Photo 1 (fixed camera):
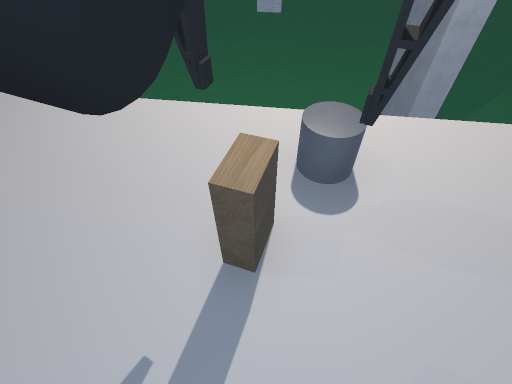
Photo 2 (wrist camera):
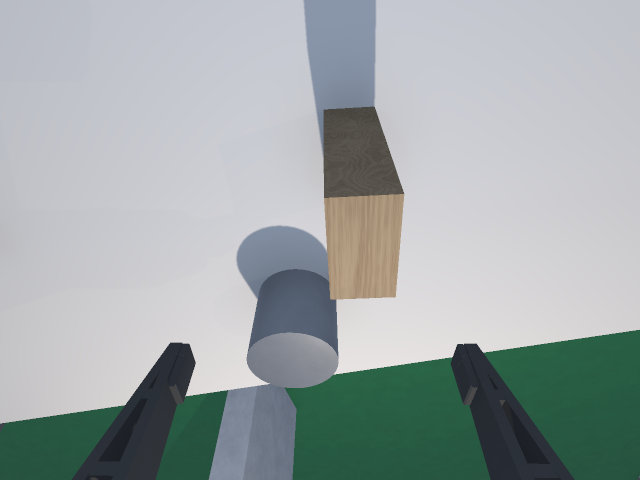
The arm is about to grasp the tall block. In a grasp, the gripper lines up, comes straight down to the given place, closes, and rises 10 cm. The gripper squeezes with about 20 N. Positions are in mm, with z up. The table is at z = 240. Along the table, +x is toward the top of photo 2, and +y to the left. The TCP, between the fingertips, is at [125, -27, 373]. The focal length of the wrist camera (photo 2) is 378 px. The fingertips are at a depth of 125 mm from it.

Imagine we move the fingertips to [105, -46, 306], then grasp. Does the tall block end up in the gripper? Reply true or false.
false
